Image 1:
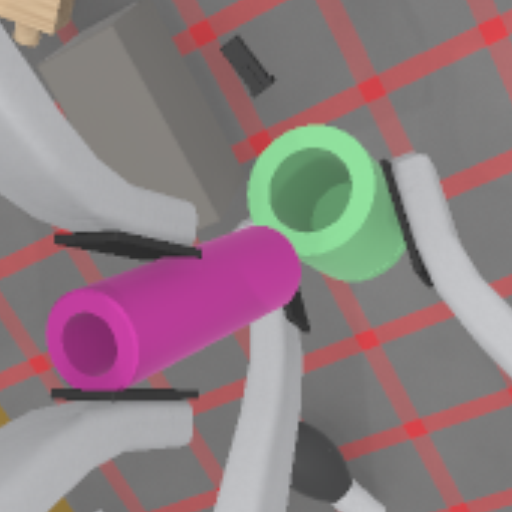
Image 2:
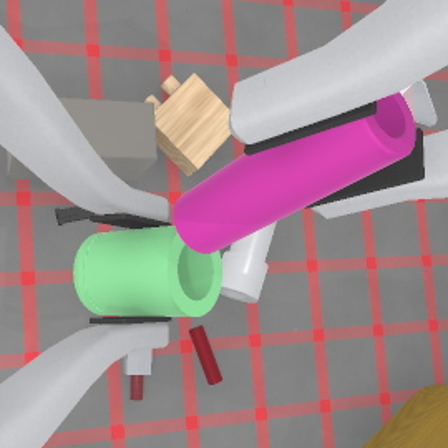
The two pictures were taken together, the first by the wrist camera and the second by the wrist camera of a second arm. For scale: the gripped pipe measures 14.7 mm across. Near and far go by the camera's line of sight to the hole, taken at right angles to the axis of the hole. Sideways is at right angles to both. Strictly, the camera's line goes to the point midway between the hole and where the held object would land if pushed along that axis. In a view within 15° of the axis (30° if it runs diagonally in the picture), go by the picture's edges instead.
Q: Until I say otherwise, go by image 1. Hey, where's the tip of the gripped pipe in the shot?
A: (260, 268)

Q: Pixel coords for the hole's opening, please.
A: (309, 190)

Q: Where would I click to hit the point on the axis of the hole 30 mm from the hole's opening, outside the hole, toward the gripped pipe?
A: (252, 146)

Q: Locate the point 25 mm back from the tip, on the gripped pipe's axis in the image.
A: (186, 301)

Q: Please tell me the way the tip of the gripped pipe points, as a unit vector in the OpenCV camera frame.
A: [0.49, -0.26, 0.83]

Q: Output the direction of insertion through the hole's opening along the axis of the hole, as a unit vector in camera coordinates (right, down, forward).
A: [0.38, 0.08, 0.92]

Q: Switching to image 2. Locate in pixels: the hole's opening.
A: (196, 270)

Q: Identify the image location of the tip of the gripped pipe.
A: (200, 222)

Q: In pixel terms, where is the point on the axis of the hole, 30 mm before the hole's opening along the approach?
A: (306, 265)

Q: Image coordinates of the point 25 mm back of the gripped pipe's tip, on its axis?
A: (278, 177)

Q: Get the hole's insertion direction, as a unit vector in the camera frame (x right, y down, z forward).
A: [-0.79, 0.03, 0.62]

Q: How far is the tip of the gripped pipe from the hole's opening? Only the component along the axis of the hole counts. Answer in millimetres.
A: 11 mm

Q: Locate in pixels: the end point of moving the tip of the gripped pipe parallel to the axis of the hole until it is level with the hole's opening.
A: (163, 226)

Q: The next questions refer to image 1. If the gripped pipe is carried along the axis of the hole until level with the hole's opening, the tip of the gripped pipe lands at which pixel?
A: (280, 277)

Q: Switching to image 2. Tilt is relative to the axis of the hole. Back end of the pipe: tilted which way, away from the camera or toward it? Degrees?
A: Toward the camera, 15°

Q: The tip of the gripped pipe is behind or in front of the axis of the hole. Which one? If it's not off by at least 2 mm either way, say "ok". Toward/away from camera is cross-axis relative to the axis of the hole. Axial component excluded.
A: In front

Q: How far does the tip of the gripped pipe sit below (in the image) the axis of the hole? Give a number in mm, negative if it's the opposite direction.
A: -11

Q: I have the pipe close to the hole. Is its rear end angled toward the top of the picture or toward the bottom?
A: Top

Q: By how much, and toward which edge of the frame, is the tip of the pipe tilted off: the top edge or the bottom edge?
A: 16° toward the bottom edge
